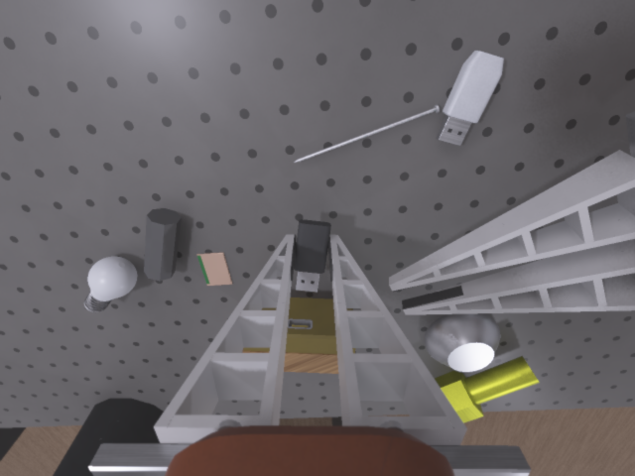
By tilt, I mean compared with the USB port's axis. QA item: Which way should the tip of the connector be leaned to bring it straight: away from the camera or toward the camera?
The tip should be leaned 14.2° away from the camera.
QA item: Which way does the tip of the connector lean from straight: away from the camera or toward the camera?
The tip leans 14.2° toward the camera.
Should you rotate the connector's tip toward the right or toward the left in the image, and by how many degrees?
Toward the right, 5.1°
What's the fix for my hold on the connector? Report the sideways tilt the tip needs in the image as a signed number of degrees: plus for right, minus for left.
5.1°
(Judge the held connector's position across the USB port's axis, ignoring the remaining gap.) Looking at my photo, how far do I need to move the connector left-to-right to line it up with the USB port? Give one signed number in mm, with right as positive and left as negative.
-3.3 mm
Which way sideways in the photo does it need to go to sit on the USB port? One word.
left
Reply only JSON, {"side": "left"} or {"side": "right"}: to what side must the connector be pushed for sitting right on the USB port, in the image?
{"side": "left"}
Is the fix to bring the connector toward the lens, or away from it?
Toward the lens, 3.8 mm.
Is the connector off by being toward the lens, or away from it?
Away from the lens, 3.8 mm.
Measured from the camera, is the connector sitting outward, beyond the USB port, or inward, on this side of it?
Outward
